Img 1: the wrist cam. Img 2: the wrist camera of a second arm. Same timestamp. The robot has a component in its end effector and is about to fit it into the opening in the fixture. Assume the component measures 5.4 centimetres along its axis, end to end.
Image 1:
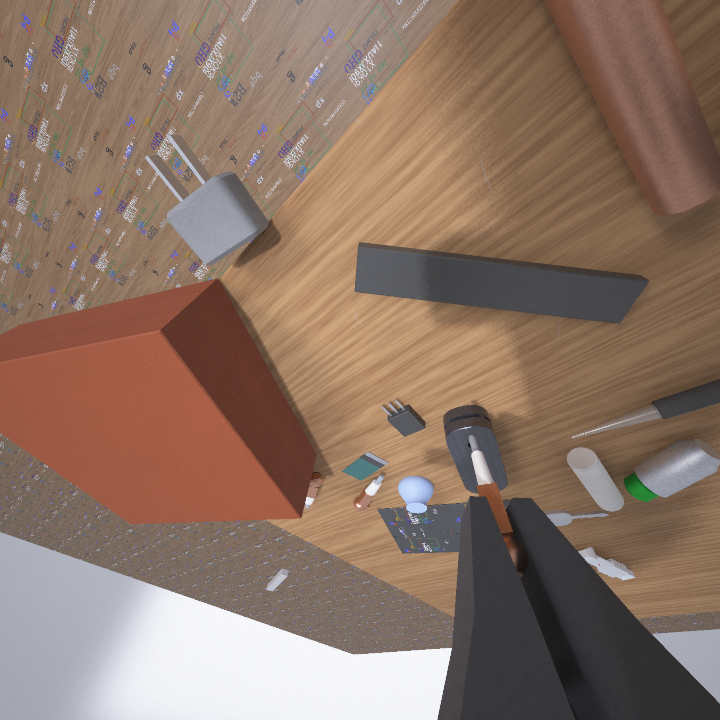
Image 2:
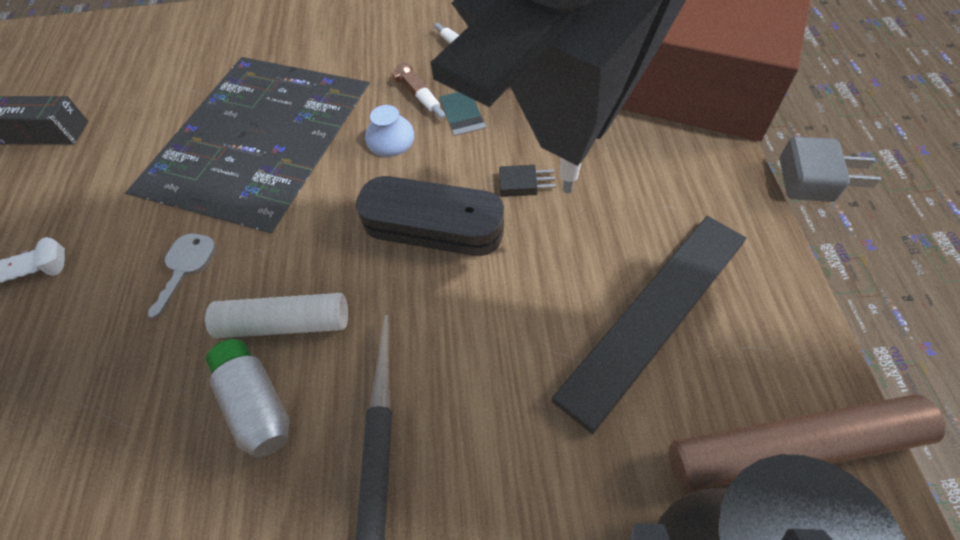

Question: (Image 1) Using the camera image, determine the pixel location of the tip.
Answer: (471, 437)
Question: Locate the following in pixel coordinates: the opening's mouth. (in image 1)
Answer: (470, 445)
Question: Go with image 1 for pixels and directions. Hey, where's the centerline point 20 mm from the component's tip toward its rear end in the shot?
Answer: (484, 477)
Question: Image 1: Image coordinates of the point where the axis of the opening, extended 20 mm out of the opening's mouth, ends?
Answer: (477, 475)
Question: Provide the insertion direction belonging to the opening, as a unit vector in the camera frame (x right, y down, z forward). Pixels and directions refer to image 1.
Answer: [0.09, -0.61, 0.79]
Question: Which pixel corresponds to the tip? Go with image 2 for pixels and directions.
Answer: (567, 191)
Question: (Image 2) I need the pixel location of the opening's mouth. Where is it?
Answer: (469, 209)
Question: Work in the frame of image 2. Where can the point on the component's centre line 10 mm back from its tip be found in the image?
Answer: (568, 176)
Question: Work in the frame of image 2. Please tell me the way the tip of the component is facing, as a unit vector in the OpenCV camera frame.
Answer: [0.06, 0.48, 0.87]
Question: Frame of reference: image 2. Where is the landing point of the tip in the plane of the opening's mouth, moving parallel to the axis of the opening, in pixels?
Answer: (562, 232)
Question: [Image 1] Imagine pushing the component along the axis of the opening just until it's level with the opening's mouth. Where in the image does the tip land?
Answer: (461, 391)
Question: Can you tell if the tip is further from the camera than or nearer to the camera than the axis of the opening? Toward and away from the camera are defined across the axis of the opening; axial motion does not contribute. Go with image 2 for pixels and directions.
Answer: Nearer
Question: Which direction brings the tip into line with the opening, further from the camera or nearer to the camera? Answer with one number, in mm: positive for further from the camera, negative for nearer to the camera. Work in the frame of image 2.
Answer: 13.8
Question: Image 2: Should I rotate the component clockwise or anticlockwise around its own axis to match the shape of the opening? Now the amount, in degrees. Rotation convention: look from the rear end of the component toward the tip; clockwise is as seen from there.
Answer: Can't tell exactly from this view: somewhere between 25° clockwise and 10° anticlockwise. A closer look or another angle would help.
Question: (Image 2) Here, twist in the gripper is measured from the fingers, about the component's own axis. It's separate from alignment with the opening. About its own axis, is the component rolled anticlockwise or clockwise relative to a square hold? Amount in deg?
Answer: Can't tell exactly from this view: probably between 13° anticlockwise and 47° anticlockwise. I'd look again from closer, or from another side.
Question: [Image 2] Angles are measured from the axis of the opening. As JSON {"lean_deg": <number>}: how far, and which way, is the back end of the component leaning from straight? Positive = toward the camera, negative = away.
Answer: {"lean_deg": 3}
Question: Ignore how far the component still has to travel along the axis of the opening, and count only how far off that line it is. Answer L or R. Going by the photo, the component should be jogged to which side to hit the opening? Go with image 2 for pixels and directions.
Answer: L
